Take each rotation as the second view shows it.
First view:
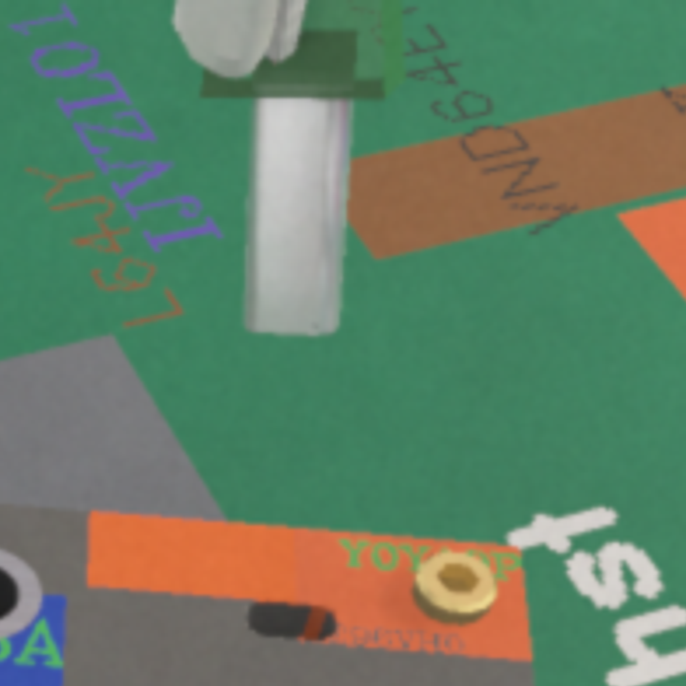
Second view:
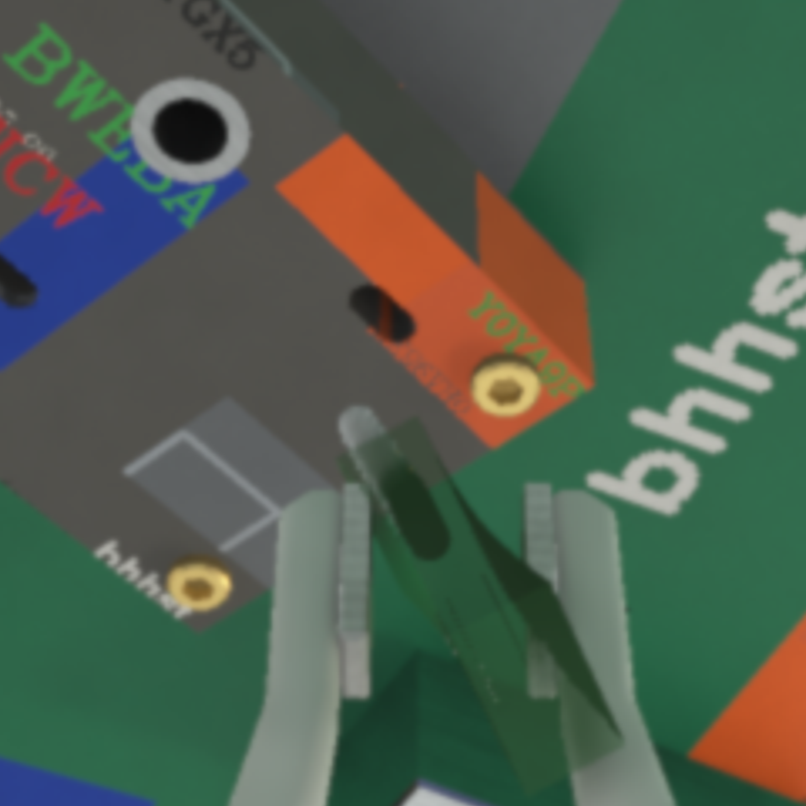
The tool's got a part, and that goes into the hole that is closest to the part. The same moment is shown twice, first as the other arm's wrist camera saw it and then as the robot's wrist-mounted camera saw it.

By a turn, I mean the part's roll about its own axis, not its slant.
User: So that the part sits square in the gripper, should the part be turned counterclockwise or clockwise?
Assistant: Clockwise
